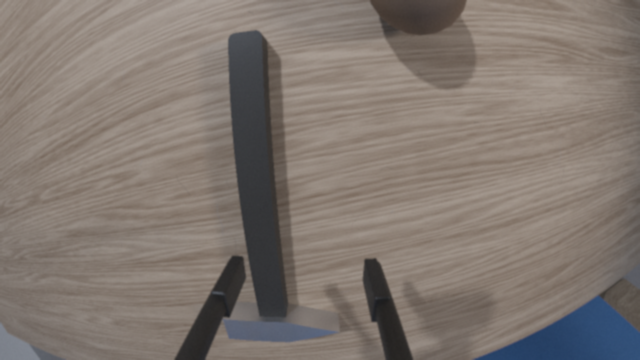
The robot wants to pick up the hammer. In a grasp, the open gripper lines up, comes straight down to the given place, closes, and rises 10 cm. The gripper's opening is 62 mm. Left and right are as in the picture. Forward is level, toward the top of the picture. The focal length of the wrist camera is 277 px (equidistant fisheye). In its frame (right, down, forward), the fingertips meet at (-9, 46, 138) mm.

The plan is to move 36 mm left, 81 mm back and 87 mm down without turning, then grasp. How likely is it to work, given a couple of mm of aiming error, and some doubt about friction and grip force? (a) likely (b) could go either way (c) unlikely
a

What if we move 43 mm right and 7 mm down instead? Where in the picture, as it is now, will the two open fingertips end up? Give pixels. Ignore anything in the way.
(326, 262) and (435, 258)

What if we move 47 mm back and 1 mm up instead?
(255, 329) and (357, 332)

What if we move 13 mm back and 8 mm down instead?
(251, 278) and (359, 280)

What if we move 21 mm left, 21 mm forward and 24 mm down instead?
(218, 214) and (323, 216)
